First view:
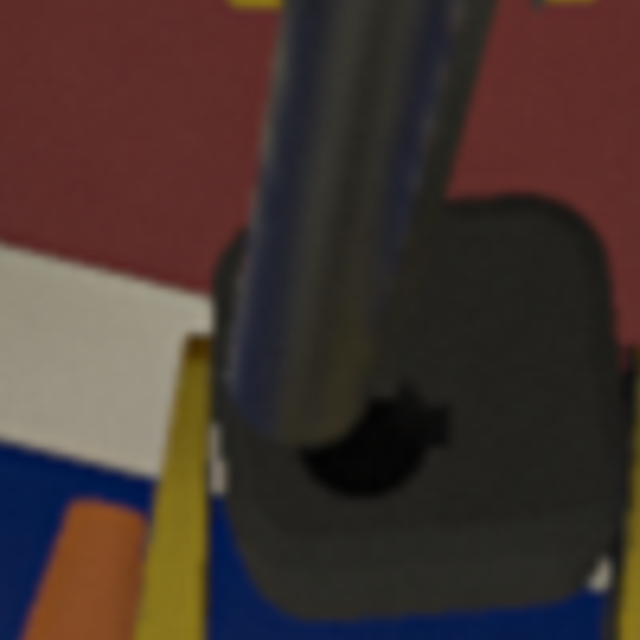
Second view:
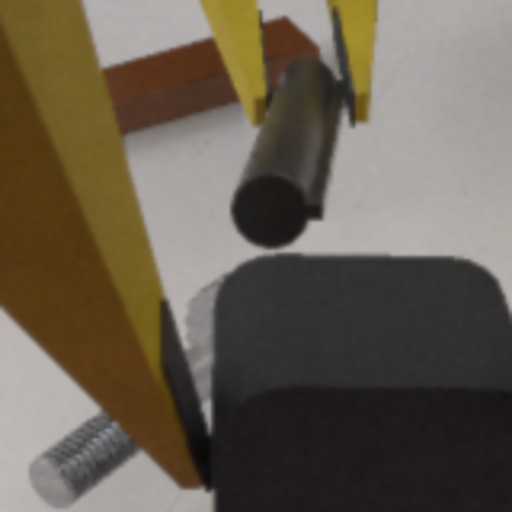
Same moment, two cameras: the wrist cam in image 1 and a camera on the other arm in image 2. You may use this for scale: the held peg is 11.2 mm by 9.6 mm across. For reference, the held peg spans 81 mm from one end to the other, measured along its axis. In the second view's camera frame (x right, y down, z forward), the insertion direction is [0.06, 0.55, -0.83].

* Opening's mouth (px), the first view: (362, 431)
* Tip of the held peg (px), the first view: (299, 379)
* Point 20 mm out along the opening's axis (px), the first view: (356, 377)
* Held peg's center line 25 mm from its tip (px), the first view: (329, 226)
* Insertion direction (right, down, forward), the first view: [0.04, 0.32, 0.95]
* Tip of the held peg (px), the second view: (270, 211)
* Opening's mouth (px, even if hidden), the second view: (315, 328)
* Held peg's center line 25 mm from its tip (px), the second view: (284, 164)
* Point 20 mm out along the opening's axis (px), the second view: (304, 247)
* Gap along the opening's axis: 27.1 mm
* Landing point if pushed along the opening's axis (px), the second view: (280, 317)
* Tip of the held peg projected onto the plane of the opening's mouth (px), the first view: (313, 453)
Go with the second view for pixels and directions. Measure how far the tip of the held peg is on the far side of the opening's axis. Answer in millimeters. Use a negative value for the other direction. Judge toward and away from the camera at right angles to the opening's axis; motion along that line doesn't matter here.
-1.8
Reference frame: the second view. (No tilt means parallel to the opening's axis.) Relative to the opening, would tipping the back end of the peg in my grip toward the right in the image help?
No
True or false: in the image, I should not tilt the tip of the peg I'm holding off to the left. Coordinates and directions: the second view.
True
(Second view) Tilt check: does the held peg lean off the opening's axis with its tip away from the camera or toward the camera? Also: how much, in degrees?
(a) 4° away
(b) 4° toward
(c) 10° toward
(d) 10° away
c
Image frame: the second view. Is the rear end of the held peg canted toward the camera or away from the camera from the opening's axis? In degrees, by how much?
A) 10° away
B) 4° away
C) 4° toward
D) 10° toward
A
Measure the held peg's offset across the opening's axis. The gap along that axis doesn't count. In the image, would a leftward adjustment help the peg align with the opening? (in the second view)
No
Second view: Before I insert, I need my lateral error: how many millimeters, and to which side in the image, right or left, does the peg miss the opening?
3.5 mm, left
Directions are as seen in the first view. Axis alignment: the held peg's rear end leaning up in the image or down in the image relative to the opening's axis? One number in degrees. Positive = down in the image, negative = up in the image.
-10
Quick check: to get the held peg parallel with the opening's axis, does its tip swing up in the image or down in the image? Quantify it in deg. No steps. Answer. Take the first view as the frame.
Up, 10°
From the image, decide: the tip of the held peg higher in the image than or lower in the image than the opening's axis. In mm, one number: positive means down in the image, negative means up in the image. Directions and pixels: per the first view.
1.6
